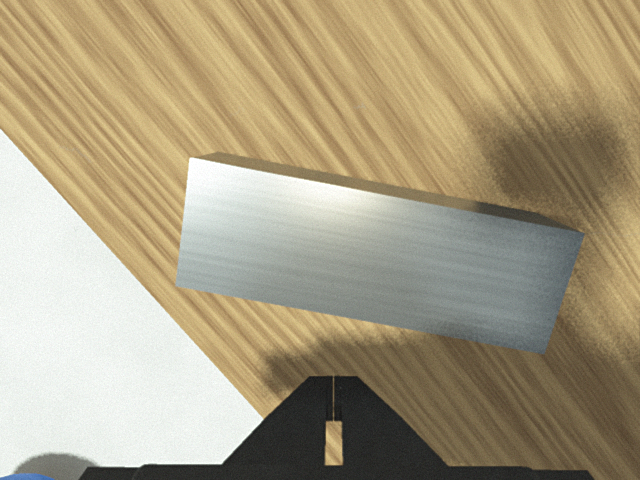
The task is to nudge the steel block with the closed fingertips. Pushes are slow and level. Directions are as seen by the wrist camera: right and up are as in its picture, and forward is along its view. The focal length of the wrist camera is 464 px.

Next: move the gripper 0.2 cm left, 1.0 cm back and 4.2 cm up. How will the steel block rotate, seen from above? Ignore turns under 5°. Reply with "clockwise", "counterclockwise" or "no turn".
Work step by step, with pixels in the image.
The push goes from (333, 383) to (325, 244).
In the image, it goes mostly up.
The center of mass is at (370, 246). Projected to the push's height, it's at (373, 254).
The push's line passes left of the center of mass.
Pushing up, left of the center of mass, turns it clockwise.
Answer: clockwise

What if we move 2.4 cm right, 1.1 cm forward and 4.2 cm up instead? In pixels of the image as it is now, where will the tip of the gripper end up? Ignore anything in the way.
(405, 244)
